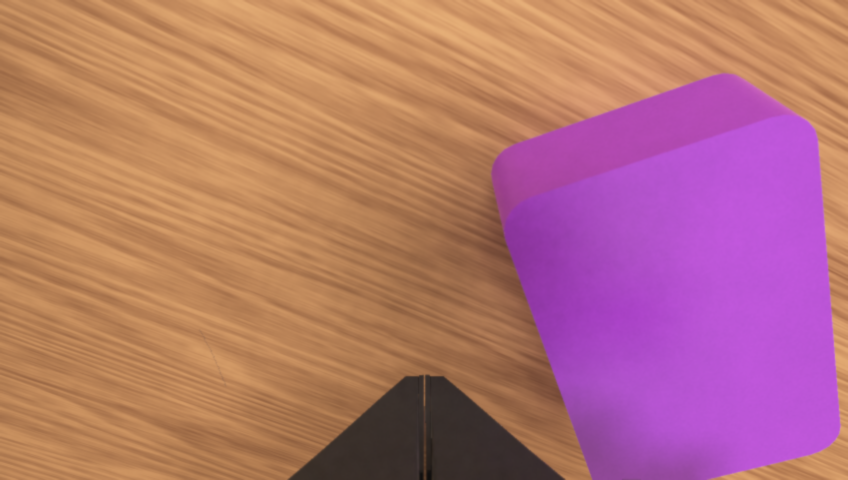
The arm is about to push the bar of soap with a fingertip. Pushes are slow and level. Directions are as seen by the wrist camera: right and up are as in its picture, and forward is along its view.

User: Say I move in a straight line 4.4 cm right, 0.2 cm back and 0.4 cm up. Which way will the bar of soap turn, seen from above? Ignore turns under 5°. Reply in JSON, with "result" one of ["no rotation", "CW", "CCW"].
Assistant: {"result": "CCW"}

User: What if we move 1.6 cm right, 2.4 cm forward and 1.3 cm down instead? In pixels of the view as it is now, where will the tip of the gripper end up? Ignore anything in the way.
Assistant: (482, 412)

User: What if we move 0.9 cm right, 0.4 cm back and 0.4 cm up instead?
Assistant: (464, 371)
